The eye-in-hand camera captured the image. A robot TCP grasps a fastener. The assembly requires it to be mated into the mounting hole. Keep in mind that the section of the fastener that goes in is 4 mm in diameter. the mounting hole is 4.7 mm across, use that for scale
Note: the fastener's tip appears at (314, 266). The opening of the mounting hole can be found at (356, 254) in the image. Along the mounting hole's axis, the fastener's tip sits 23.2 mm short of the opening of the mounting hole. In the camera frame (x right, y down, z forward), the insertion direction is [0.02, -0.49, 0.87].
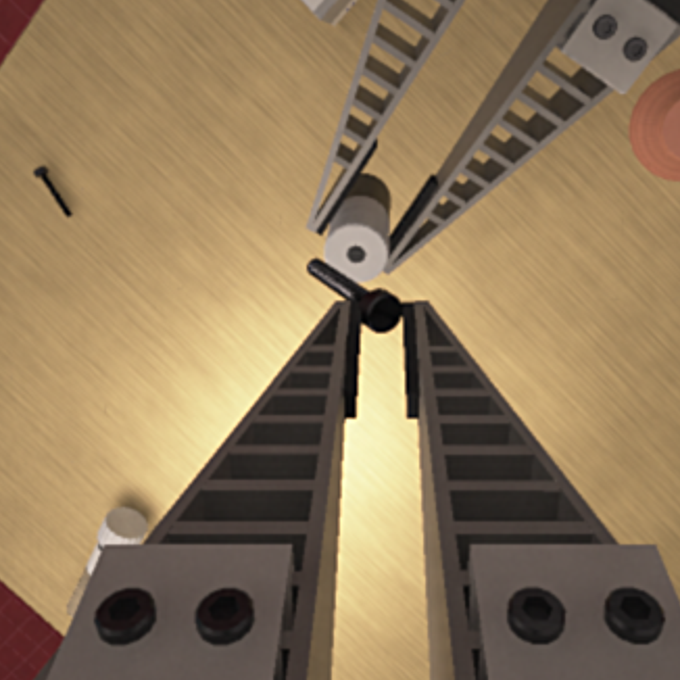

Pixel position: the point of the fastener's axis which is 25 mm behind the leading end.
(372, 306)

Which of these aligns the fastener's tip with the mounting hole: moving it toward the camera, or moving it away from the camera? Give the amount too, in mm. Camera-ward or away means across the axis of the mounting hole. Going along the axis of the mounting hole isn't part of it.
away, 6.0 mm

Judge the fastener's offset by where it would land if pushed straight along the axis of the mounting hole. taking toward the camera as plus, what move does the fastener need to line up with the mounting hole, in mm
-6.0 mm

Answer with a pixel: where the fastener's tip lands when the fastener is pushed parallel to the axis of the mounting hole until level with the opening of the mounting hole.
(325, 224)

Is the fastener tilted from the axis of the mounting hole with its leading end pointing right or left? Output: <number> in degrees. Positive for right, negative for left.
-29

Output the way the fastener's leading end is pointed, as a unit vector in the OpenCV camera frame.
[-0.50, -0.34, 0.79]

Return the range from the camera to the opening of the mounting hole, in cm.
17.8 cm

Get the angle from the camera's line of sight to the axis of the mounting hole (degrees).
24°

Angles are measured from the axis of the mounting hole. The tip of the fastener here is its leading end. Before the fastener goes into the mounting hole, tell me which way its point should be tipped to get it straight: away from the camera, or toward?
Toward

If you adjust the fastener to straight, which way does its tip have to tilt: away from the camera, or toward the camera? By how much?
Toward the camera, 13 degrees

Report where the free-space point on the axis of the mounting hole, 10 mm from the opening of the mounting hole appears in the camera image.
(353, 272)

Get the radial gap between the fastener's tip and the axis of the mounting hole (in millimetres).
10.4 mm

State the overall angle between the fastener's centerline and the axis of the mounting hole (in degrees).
32°
